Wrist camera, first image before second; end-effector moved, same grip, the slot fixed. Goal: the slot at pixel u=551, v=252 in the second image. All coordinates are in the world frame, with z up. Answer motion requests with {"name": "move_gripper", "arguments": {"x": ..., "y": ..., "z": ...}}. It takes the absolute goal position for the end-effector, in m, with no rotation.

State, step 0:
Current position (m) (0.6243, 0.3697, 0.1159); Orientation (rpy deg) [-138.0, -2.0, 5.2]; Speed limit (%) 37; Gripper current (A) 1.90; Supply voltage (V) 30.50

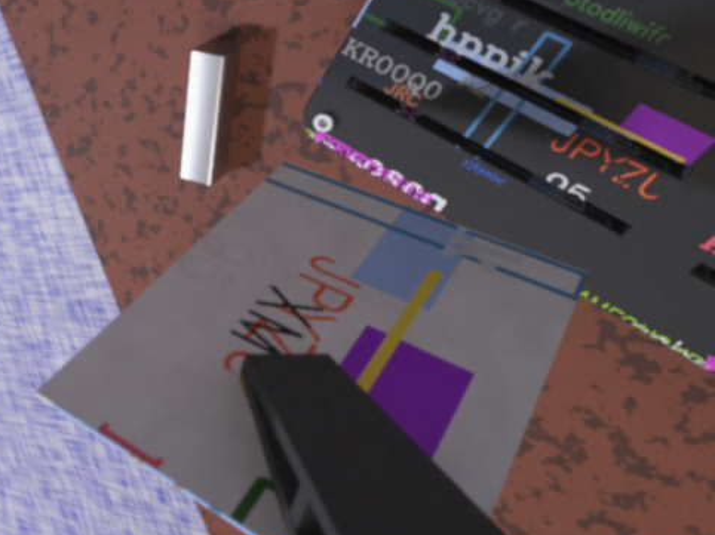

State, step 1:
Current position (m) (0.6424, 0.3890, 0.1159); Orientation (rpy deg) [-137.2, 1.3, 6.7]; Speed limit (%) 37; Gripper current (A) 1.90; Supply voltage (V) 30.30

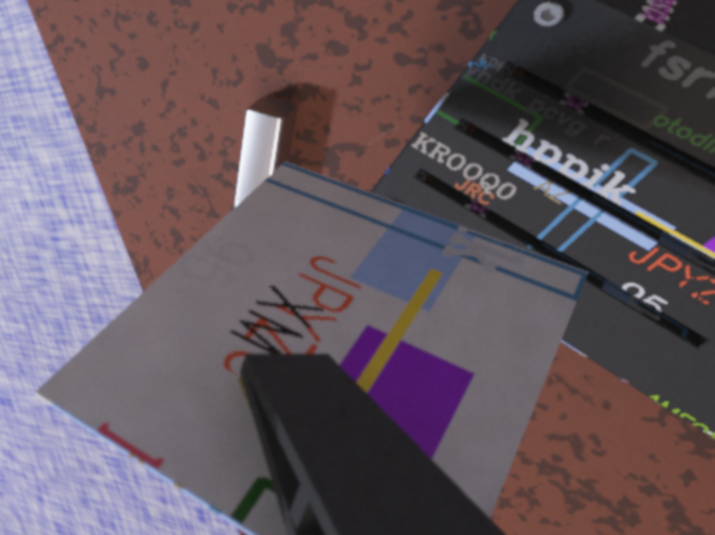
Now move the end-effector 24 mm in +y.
{"name": "move_gripper", "arguments": {"x": 0.6424, "y": 0.4130, "z": 0.1159}}
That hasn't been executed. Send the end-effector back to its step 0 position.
{"name": "move_gripper", "arguments": {"x": 0.6243, "y": 0.3697, "z": 0.1159}}
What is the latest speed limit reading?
37%
